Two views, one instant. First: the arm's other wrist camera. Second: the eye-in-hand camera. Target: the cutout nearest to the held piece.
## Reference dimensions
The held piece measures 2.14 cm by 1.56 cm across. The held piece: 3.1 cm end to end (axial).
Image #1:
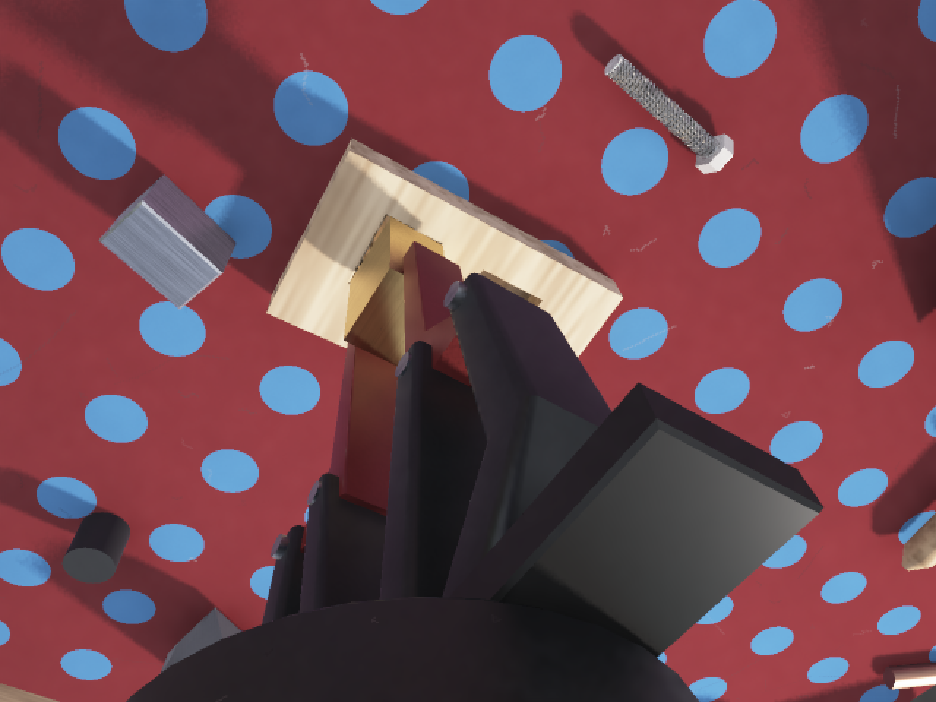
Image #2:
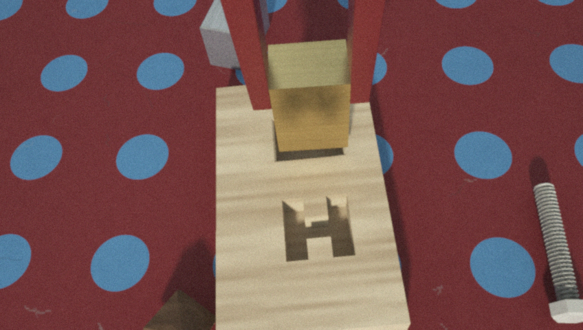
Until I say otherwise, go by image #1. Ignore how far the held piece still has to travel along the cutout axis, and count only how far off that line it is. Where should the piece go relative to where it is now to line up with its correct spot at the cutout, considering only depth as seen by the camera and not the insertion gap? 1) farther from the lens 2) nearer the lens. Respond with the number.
1
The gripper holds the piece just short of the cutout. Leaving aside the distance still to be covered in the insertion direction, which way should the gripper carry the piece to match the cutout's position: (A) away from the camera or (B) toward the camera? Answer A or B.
A
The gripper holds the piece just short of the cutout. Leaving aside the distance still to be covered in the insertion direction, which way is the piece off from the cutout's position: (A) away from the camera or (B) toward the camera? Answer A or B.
B
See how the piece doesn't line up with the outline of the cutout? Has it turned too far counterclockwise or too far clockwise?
clockwise
